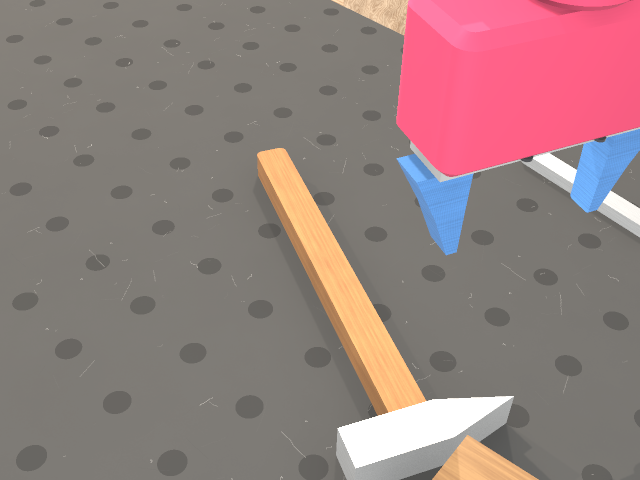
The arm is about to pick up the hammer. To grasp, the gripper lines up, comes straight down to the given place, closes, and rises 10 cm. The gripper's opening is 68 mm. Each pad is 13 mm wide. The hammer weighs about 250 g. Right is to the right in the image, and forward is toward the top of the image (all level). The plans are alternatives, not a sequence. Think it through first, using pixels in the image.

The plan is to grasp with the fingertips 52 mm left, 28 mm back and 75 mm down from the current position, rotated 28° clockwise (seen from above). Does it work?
Open fingertips: (318, 374) and (461, 385)
Their height above the table: 7 mm
Way in: clear.
The fingers overlap it by 9 mm from their tips.
Width at the pads: 26 mm
Once gripped, the pads press on it head-on.
Weight: about 250 g
Center of mass: (398, 410), 20 mm horizontally from the middle of where it's gripped
The pads can hold that.
Answer: Yes.

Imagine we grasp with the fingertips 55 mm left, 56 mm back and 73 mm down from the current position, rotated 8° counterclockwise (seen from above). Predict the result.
Open fingertips: (322, 460) and (445, 394)
Their height above the table: 9 mm
Way in: clear.
The fingers overlap it by 11 mm from their tips.
Width at the pads: 49 mm
Once gripped, the pads press on it about 15° from head-on.
Weight: about 250 g
Center of mass: (398, 410), 11 mm horizontally from the middle of where it's gripped
The pads can hold that.
Answer: It's held firmly, and lifts cleanly.

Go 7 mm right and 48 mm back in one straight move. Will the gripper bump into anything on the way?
Path of the gripper's tip: (515, 223) to (555, 302)
Height above the table: 82 mm to 82 mm
Nothing is in the way.
Answer: No.

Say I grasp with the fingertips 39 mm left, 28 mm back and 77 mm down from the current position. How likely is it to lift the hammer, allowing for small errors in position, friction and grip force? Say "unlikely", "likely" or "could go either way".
Open fingertips: (351, 405) and (476, 360)
Their height above the table: 5 mm
Way in: clear.
The fingers overlap it by 10 mm from their tips.
Width at the pads: 20 mm
Once gripped, the pads press on it head-on.
Weight: about 250 g
Center of mass: (398, 410), 14 mm horizontally from the middle of where it's gripped
The pads can hold that.
Answer: likely

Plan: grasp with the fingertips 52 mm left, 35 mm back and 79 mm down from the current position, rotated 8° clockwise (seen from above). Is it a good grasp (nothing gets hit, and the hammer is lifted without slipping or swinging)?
Open fingertips: (319, 410) and (455, 381)
Their height above the table: 4 mm
Way in: clear.
The fingers overlap it by 12 mm from their tips.
Width at the pads: 19 mm
Once gripped, the pads press on it head-on.
Weight: about 250 g
Center of mass: (398, 410), 13 mm horizontally from the middle of where it's gripped
The pads can hold that.
Answer: Yes.
